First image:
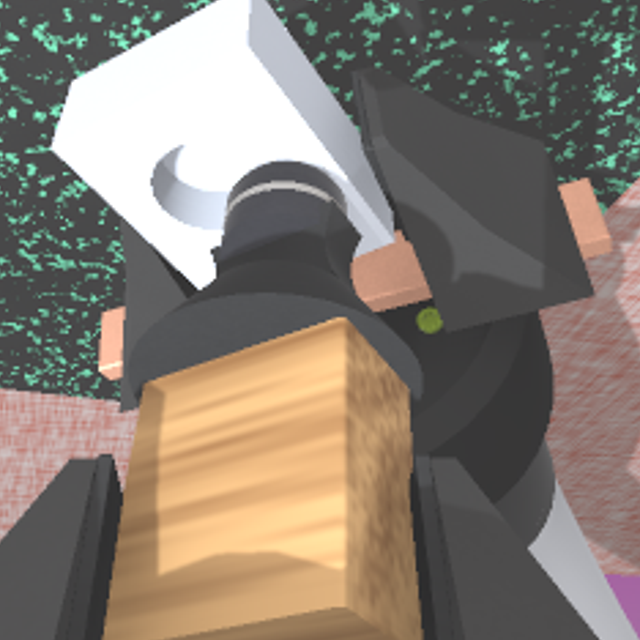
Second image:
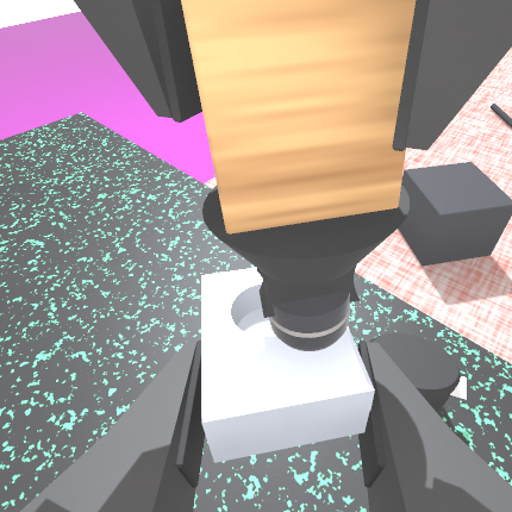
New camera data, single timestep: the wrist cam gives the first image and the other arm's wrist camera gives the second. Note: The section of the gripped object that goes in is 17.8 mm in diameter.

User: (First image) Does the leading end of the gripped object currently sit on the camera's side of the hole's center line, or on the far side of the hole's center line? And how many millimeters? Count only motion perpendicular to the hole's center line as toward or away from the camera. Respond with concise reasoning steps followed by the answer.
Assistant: The first image: leading end at [287, 199], hole at [212, 187]
The second image: leading end at [309, 323], hole at [268, 307]
Let g be the gap along the axis, d the offset away from the first image's camera, and s the offset to the right in the first image
s ≈ 11.3 mm
In the first image it looks 0.5 mm out along the axis: 0.68 g + 0.73 d - 0.05 s = 0.5
In the second image it looks -4.5 mm out along the axis: 0.7 g - 0.61 d - 0.37 s = -4.5
Solving: g = 0.5 mm, d = 1.0 mm
Final answer: 1.0 mm to the far side

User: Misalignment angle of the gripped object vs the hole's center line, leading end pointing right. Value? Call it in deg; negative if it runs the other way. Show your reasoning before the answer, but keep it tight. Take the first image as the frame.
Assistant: Leading end at [287, 199]
50 mm back along its center line: [266, 521]
If it were straight, that would be at [282, 519]
The difference has a component of 15.4 px left
At about 9.27 px/mm, that's 15.4 / 9.27 = 1.7 mm
Its tail end leans asin(1.7 / 50) = 2° that way, so its leading end points right
Final answer: 2
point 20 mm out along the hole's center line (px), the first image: [200, 291]
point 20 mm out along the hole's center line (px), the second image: [262, 240]
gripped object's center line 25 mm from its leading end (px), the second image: [305, 233]
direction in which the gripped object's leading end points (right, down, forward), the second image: [0.07, 0.80, 0.60]
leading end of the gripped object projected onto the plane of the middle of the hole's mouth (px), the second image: [309, 324]
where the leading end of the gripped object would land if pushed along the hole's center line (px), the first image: [287, 197]

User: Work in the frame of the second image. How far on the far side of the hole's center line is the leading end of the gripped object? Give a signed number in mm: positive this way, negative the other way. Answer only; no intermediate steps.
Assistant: -6.0
